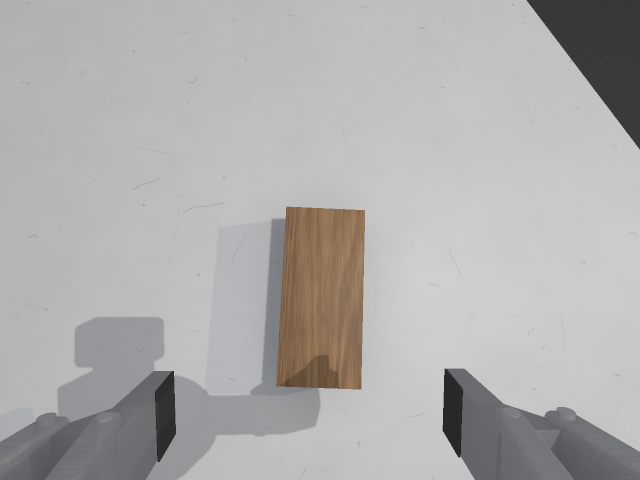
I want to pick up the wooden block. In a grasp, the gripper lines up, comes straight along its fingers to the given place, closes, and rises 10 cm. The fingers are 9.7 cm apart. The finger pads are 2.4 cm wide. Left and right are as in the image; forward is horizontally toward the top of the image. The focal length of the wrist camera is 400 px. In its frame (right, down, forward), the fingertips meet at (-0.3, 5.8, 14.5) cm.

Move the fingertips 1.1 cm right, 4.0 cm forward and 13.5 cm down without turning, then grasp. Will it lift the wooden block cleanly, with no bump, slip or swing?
Yes.
